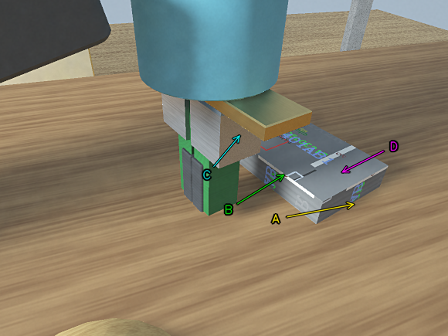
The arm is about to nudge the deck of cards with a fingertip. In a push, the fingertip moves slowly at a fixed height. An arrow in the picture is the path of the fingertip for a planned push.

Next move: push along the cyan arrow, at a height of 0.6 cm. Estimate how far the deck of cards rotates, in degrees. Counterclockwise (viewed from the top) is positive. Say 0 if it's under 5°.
-27
